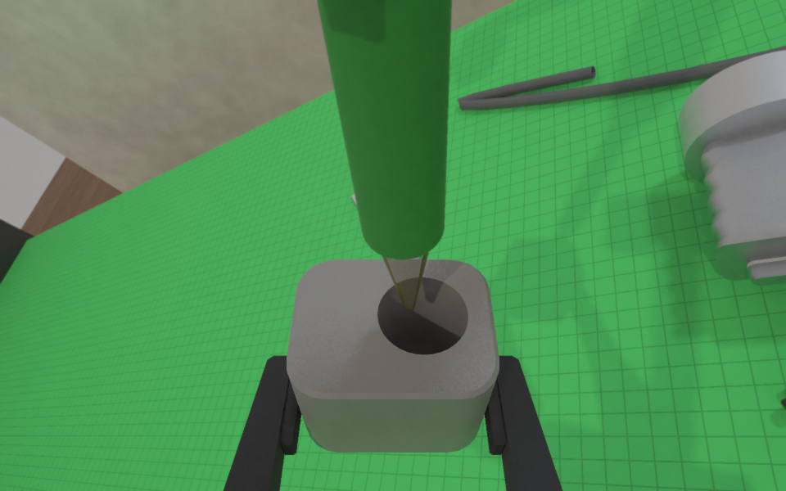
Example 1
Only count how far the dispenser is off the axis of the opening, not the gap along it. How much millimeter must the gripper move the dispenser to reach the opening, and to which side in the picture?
2.2 mm to the right
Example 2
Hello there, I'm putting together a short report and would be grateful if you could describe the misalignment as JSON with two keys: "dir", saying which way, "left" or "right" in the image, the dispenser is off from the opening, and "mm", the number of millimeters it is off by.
{"dir": "left", "mm": 2.2}
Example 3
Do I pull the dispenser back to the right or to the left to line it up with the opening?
right
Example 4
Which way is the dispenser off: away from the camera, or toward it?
away
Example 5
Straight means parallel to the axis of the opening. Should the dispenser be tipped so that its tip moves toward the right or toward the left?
Its tip should move toward the left.
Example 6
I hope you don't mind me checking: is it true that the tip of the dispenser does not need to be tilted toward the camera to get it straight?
No
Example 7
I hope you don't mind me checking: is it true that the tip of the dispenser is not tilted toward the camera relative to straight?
Yes
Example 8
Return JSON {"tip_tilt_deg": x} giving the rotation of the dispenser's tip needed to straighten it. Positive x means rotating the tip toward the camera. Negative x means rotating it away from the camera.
{"tip_tilt_deg": 6.4}
